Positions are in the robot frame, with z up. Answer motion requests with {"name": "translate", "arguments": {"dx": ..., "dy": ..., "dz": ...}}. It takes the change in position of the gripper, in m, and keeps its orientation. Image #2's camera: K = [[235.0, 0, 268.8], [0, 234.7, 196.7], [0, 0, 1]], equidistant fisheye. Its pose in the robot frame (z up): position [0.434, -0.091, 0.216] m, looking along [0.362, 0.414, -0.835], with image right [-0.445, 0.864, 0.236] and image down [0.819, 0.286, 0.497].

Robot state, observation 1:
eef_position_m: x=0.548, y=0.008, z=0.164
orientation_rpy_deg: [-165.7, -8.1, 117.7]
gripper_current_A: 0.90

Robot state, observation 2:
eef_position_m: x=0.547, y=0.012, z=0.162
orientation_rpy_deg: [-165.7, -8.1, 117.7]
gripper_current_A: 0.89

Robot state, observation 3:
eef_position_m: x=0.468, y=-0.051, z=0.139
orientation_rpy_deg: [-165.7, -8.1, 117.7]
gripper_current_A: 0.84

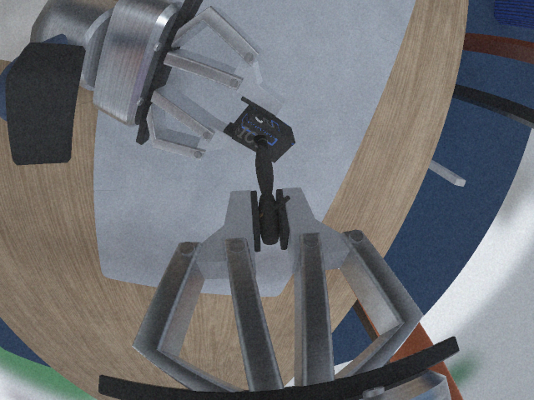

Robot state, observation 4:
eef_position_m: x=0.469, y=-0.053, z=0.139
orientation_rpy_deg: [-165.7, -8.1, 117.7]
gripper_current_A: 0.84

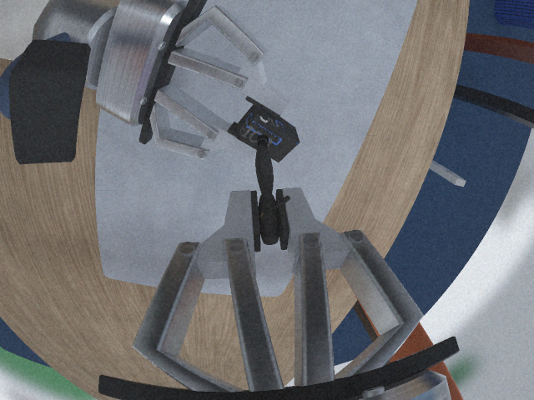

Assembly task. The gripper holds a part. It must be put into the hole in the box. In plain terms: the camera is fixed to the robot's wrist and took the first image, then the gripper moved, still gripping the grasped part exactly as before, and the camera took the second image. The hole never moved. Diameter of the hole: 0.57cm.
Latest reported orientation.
[-165.7, -8.1, 117.7]

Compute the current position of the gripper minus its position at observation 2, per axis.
x=-0.078, y=-0.065, z=-0.023
